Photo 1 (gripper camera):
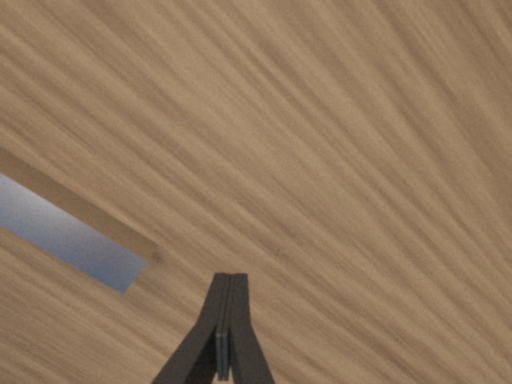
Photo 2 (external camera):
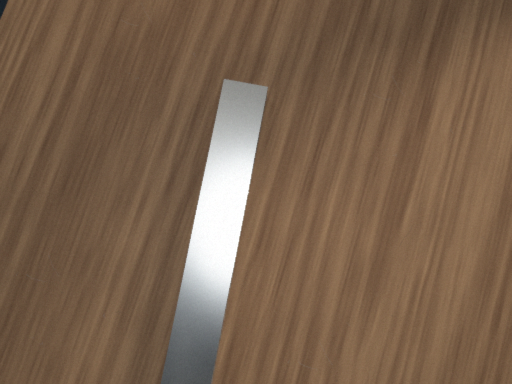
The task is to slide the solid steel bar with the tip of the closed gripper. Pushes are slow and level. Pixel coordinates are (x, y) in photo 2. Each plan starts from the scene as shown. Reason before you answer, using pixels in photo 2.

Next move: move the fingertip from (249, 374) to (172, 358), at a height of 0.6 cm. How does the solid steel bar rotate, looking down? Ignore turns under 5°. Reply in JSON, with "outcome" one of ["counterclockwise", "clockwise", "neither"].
Center of mass: (217, 231)
Looking along the push, its line passes 7.0 cm left of the center of mass.
Pushing on the left turns it clockwise.
Answer: {"outcome": "clockwise"}

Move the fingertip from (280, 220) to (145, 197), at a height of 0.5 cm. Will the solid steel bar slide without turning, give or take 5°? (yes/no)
Center of mass: (217, 231)
Looking along the push, its line passes 1.1 cm right of the center of mass.
Pushing on the right turns it counterclockwise.
Answer: no

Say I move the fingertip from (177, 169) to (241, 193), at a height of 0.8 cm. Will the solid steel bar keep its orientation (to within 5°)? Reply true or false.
Center of mass: (217, 231)
Looking along the push, its line passes 2.4 cm left of the center of mass.
Pushing on the left turns it clockwise.
Answer: false

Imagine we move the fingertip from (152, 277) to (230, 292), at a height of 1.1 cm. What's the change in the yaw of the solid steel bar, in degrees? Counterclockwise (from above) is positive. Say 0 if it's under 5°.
Center of mass: (217, 231)
Looking along the push, its line passes 3.0 cm right of the center of mass.
Pushing on the right turns it counterclockwise.
Answer: 24

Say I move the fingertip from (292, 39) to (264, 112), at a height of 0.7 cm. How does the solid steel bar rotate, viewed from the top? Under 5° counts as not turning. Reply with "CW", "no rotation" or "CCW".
Center of mass: (217, 231)
The line of the push goes through the center of mass.
That leaves almost no lever to turn it.
Answer: no rotation

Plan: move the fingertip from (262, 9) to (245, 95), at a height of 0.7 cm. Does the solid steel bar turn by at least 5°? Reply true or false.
Center of mass: (217, 231)
The line of the push goes through the center of mass.
That leaves almost no lever to turn it.
Answer: false
